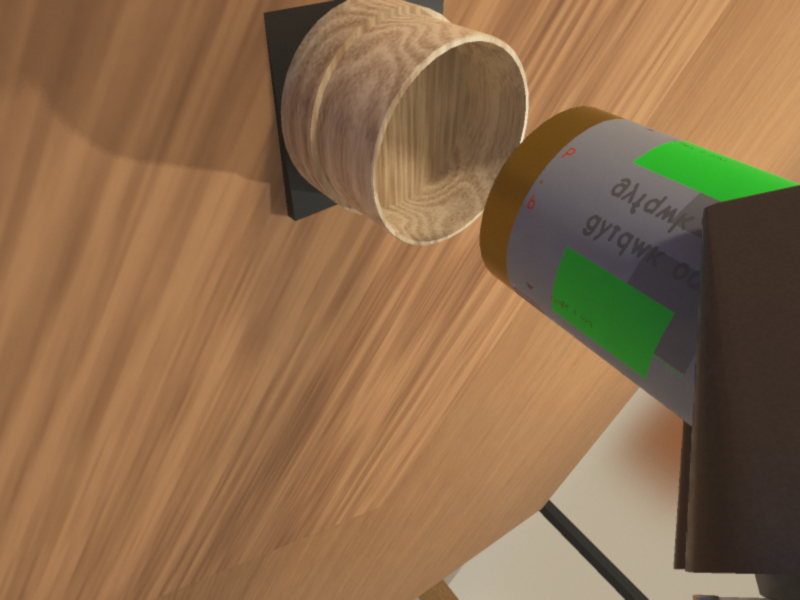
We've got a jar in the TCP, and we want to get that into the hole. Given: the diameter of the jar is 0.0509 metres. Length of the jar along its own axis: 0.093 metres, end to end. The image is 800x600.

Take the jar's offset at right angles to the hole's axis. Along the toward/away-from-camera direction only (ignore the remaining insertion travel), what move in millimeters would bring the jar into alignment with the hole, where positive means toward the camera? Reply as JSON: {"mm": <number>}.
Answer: {"mm": 6.5}
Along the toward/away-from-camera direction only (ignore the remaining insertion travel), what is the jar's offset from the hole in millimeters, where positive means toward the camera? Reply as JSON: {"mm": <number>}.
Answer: {"mm": -6.5}
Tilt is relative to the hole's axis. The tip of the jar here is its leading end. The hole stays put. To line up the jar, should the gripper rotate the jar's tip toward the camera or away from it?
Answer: Rotate the tip 6° toward the camera.
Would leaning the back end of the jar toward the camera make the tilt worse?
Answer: Yes
